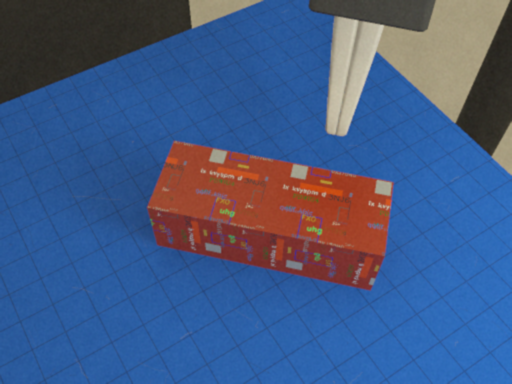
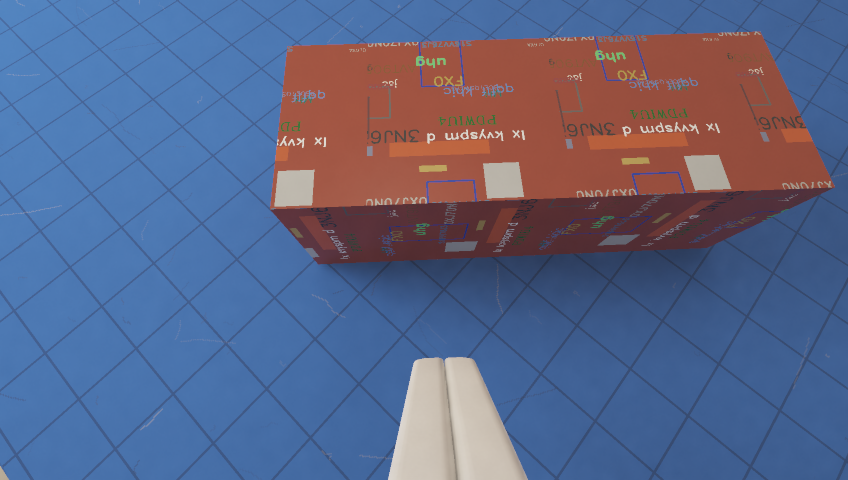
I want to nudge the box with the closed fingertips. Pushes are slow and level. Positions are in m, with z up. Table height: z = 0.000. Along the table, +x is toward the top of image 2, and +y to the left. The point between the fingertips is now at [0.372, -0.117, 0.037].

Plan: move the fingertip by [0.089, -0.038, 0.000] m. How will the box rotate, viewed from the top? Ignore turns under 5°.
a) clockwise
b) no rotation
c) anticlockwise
b
